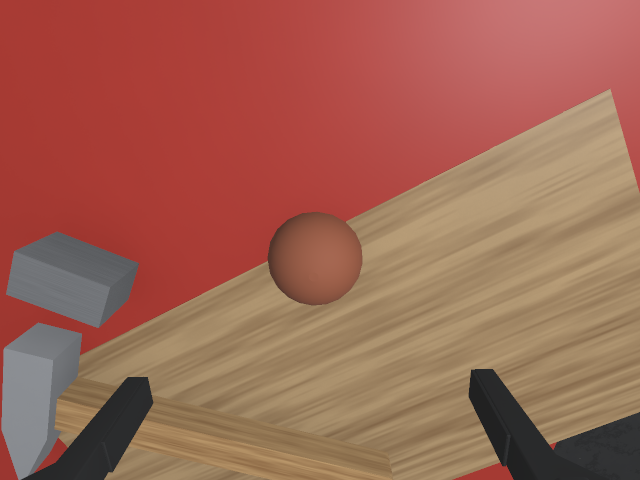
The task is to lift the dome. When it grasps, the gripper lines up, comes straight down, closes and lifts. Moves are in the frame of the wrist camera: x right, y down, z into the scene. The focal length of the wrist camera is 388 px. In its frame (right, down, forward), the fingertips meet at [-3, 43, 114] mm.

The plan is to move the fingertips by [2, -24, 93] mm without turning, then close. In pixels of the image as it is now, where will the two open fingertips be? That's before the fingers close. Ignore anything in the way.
[229, 278] and [405, 272]

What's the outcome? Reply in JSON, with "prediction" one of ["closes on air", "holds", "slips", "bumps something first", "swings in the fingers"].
{"prediction": "slips"}

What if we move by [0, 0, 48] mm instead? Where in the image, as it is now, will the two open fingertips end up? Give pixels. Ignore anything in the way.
[200, 345] and [424, 340]

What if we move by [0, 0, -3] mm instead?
[146, 393] and [473, 386]
